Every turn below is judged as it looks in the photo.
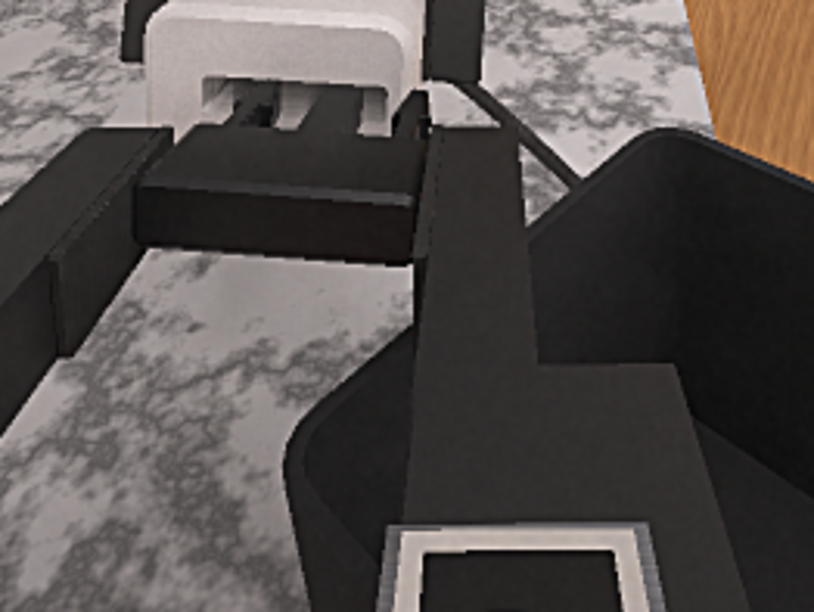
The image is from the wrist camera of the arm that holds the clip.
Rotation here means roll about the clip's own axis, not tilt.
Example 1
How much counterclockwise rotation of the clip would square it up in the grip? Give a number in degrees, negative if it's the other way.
+4.2
